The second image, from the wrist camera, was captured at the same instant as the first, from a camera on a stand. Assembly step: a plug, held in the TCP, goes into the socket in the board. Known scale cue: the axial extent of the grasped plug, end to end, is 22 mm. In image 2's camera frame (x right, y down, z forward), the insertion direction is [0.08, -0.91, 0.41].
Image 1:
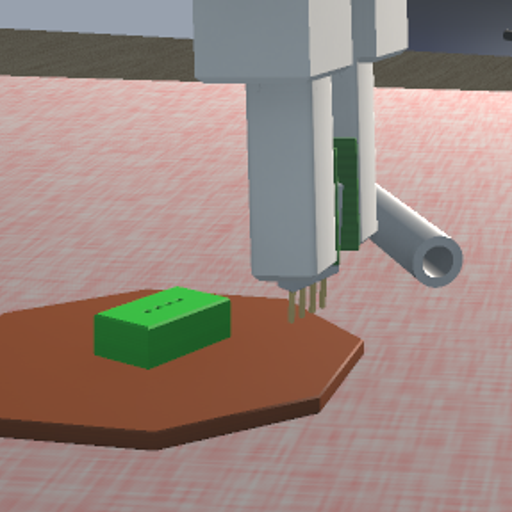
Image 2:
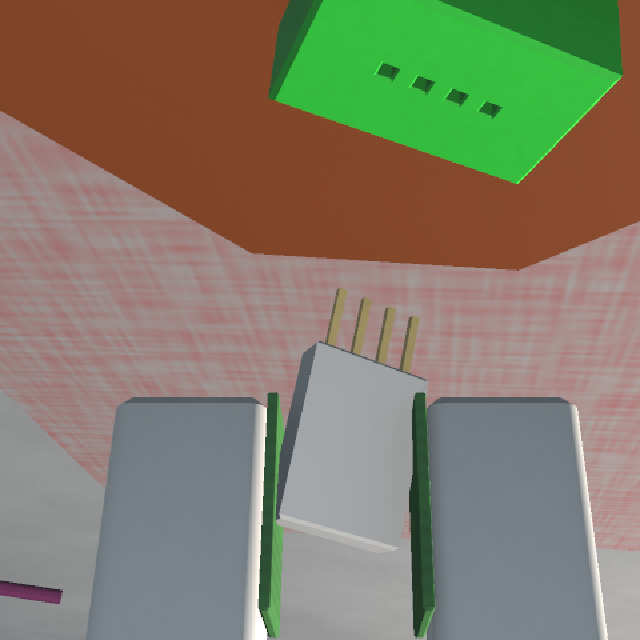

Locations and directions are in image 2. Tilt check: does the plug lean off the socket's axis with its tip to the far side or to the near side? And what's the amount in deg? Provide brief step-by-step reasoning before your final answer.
If it were straight, the plug would be seen about 60° from end-on
It's seen about 64° from end-on
Its rear end leans 64 - 60 = 4° to the far side, so its tip points to the near side
Answer: Near side, 4°
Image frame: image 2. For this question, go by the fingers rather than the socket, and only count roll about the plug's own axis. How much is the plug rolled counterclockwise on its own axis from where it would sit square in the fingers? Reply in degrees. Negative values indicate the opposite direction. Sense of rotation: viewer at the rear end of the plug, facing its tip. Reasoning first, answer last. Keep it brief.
Across its tip, its midline runs from (338, 288) to (417, 319)
Square in the fingers, that would run from (334, 296) to (423, 312)
So it's rolled about 25° clockwise
Answer: -25
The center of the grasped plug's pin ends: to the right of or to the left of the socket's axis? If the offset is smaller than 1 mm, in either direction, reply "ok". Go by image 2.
Left
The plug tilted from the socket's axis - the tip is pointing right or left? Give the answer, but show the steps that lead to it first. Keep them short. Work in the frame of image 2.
Tip at (378, 304)
20 mm back along its center line: (336, 512)
If it were straight, that would be at (363, 511)
The difference has a component of 27.7 px left
At about 11.81 px/mm, that's 27.7 / 11.81 = 2.3 mm
Its rear end leans asin(2.3 / 20) = 7° that way, so its tip points right
Answer: Right
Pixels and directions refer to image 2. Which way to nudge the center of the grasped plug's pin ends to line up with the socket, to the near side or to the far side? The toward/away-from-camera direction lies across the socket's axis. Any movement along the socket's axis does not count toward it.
Near side
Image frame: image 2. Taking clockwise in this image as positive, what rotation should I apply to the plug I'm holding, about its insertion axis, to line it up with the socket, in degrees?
-3°
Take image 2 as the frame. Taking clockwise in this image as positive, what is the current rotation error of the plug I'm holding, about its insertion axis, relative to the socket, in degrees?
+3°
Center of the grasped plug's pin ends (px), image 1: (306, 314)
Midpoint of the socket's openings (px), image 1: (163, 305)
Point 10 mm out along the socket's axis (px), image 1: (162, 248)
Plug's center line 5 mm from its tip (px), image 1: (308, 286)
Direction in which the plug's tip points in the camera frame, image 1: [-0.07, 0.96, 0.28]
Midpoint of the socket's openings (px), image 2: (438, 91)
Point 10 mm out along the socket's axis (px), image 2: (433, 215)
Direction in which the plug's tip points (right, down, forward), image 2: [0.19, -0.92, 0.33]
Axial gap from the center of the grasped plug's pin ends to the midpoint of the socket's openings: 1.3 mm
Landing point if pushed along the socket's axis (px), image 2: (379, 292)
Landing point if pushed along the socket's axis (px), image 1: (306, 322)
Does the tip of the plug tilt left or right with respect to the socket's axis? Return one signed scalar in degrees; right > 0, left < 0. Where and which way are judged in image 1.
-2
